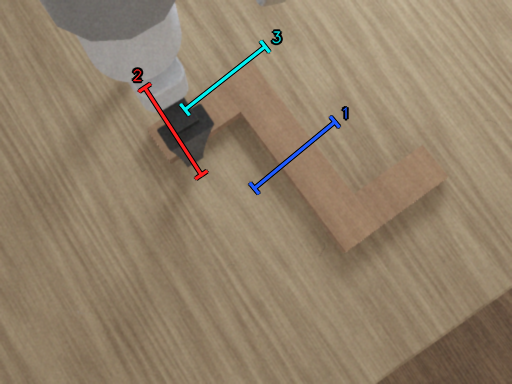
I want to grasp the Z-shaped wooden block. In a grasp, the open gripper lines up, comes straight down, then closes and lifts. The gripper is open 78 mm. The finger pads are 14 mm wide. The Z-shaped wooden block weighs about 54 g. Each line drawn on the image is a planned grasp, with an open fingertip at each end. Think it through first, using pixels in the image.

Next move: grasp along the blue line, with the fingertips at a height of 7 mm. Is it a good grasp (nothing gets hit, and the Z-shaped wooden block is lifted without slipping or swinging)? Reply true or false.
Open fingertips: (254, 188) and (334, 121)
Way in: clear.
The fingers overlap it by 4 mm from their tips.
Width at the pads: 30 mm
Once gripped, the pads press on it about 5° from head-on.
Weight: about 54 g
Center of mass: (295, 154), 1 mm horizontally from the middle of where it's gripped
The pads can hold that.
Answer: true
